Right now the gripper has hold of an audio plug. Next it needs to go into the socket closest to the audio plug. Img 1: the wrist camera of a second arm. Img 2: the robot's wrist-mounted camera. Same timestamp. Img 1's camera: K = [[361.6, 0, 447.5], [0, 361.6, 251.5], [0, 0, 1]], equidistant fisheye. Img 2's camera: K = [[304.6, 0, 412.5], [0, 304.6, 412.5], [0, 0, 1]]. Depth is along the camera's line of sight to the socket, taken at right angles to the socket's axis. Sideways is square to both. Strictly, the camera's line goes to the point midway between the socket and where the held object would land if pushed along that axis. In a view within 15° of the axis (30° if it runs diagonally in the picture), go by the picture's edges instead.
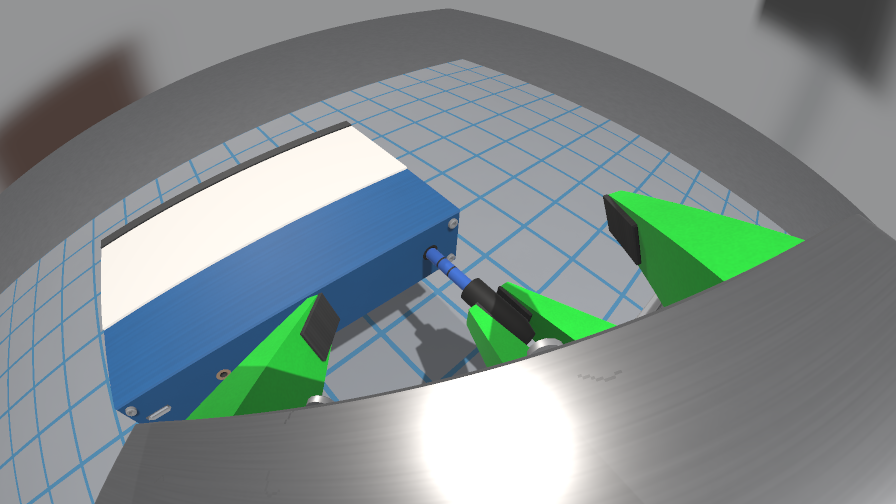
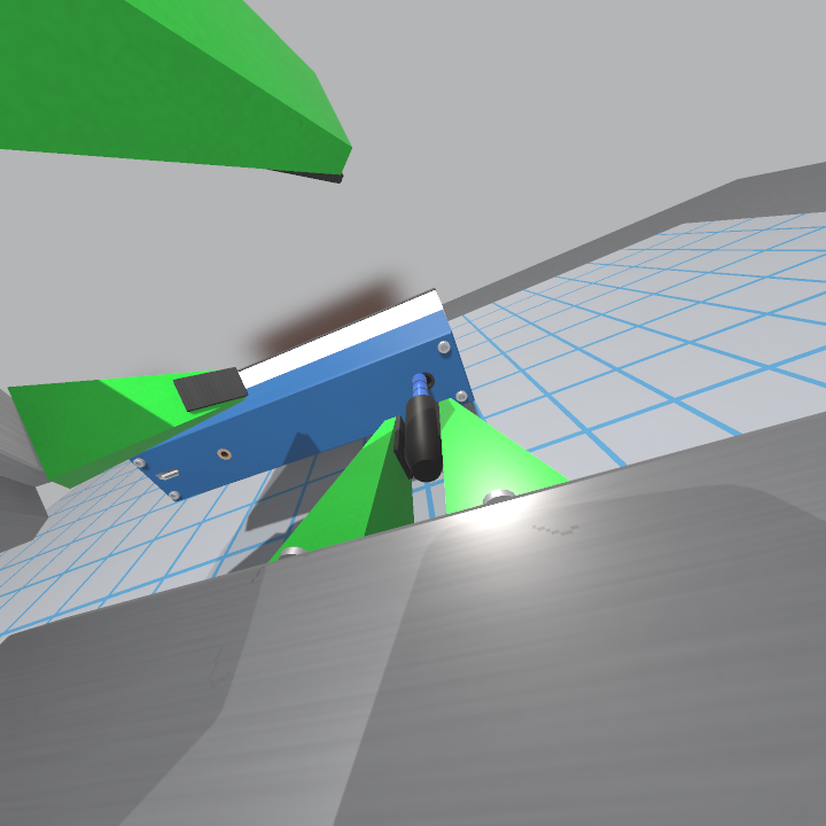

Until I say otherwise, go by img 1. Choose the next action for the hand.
Shift the audio plug 3 mm away from the camera. Then slide it straight in.
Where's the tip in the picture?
(429, 251)
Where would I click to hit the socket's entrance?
(430, 252)
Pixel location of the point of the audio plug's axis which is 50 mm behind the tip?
(502, 316)
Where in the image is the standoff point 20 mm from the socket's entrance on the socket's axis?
(456, 276)
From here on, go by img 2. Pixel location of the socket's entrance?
(424, 381)
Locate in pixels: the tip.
(419, 378)
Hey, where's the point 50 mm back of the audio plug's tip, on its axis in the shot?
(424, 438)
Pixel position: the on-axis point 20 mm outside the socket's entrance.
(426, 401)
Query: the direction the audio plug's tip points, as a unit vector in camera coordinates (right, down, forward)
[-0.01, -0.49, 0.87]
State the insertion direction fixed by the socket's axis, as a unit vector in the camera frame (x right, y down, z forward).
[0.00, -0.50, 0.87]
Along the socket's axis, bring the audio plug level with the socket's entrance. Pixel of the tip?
(419, 377)
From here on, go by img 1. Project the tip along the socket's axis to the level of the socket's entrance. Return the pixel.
(427, 250)
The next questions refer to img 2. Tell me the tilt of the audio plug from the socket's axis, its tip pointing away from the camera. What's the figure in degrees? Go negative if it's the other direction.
+1
